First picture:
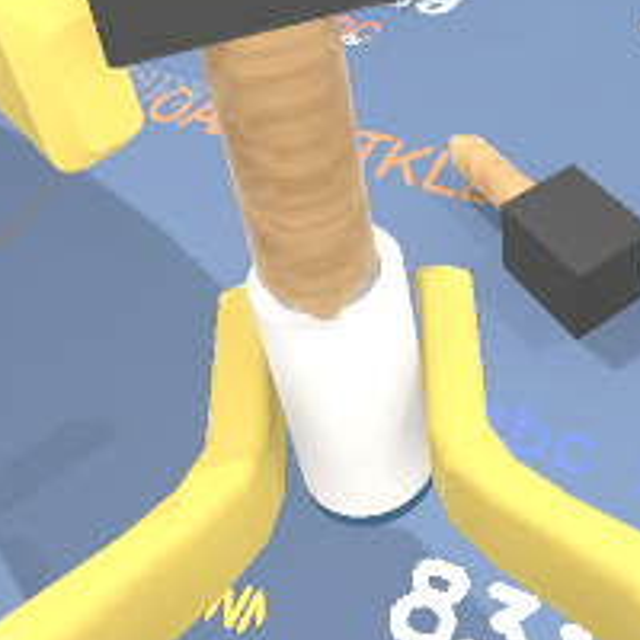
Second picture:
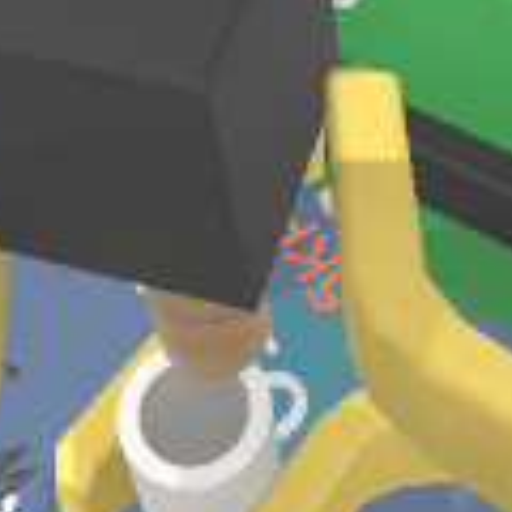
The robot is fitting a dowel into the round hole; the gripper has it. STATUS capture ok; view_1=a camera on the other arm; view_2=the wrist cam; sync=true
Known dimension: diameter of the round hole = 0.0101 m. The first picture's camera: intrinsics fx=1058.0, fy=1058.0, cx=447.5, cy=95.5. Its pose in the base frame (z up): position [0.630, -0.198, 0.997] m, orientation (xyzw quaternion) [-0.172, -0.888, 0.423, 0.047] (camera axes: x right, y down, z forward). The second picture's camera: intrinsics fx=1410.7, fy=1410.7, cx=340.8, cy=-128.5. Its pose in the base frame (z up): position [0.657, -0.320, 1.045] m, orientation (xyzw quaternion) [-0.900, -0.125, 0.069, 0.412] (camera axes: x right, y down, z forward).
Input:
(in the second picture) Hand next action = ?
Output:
Move the dowel 4 mm left and 4 mm towards the camera. Then push it straight in.

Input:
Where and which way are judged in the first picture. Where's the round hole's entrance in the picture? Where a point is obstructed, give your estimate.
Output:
(325, 271)

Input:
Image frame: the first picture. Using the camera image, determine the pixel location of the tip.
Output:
(326, 309)

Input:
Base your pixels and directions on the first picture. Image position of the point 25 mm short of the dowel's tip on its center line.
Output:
(275, 59)

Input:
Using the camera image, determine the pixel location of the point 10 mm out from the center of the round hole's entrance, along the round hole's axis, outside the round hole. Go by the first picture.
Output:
(304, 186)

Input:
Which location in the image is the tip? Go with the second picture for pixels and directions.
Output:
(224, 357)

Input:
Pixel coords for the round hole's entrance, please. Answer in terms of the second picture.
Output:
(194, 411)

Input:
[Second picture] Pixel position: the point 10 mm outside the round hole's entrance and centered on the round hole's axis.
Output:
(181, 360)

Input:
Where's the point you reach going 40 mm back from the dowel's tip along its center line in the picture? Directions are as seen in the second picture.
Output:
(156, 105)

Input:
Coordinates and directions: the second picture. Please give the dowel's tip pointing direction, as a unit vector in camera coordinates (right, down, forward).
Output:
[0.06, 0.70, 0.71]

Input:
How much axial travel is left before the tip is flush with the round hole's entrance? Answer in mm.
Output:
1 mm

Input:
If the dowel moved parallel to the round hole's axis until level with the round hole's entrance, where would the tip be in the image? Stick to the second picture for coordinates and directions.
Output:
(224, 360)

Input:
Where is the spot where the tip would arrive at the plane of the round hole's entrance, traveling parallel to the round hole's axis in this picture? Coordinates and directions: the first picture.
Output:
(328, 315)
